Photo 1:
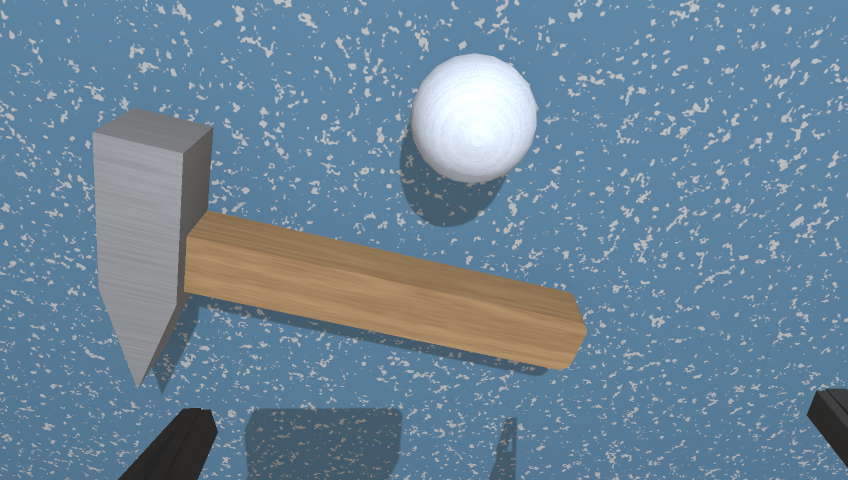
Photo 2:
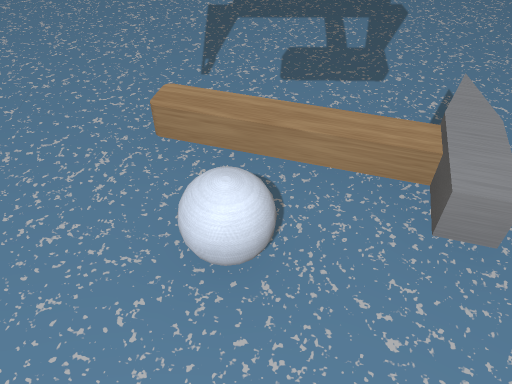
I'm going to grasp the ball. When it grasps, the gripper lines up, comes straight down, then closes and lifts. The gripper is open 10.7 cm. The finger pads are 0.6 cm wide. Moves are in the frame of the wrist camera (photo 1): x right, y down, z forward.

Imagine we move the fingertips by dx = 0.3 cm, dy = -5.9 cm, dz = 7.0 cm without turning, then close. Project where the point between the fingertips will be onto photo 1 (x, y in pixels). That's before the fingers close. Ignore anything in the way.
(481, 148)

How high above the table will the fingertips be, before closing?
5.1 cm

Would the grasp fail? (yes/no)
yes

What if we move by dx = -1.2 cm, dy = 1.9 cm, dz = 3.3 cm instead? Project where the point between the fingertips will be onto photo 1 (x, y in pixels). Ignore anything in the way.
(435, 446)

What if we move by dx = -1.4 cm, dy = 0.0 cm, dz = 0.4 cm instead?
(427, 404)

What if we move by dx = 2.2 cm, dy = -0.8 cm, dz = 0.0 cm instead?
(627, 367)

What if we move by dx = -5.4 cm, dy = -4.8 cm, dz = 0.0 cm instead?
(206, 147)
